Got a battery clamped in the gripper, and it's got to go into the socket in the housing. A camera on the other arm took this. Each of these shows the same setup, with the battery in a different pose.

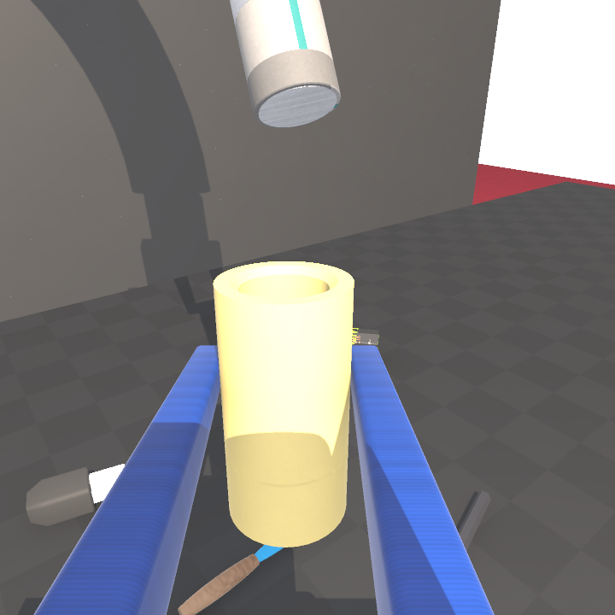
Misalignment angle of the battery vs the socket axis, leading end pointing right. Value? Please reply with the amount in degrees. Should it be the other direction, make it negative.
11
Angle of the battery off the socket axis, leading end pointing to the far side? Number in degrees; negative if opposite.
-25
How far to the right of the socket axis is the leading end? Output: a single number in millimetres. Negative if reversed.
3

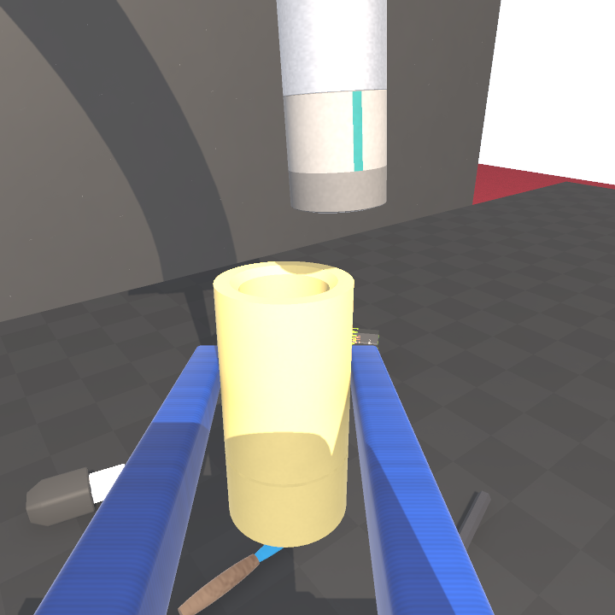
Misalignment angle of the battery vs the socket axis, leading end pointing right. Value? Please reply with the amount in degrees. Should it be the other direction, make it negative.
3
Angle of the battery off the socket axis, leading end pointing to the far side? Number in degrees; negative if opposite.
1
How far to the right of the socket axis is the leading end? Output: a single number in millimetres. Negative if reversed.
11

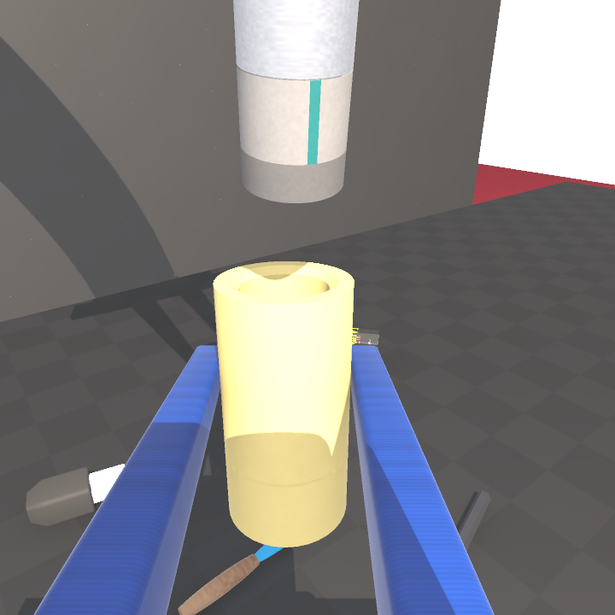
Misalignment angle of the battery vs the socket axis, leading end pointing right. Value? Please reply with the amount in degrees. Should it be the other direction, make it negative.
-1
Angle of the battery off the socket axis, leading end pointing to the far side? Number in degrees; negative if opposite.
18
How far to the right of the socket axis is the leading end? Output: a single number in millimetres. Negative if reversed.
2

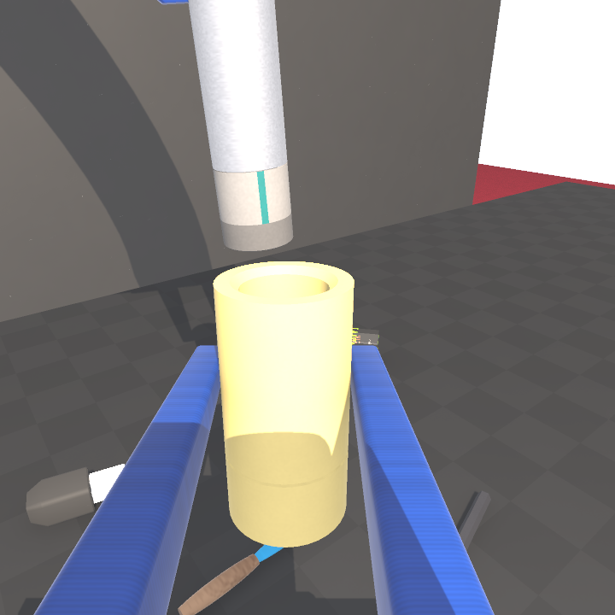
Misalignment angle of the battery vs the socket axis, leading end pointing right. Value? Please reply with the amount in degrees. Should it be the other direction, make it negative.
4
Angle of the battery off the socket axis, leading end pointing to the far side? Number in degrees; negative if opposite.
6
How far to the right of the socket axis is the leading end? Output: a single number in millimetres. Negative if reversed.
-6

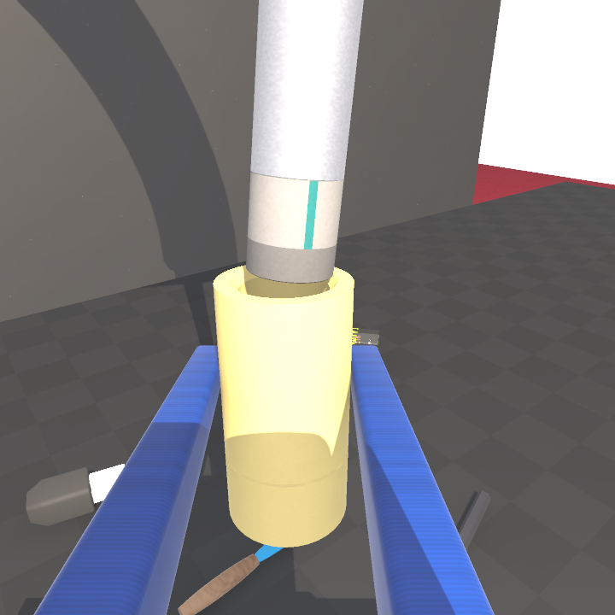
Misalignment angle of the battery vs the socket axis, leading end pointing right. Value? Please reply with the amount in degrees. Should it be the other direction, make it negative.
-5
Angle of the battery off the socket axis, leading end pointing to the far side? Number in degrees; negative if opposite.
-1
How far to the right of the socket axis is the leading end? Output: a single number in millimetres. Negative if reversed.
1
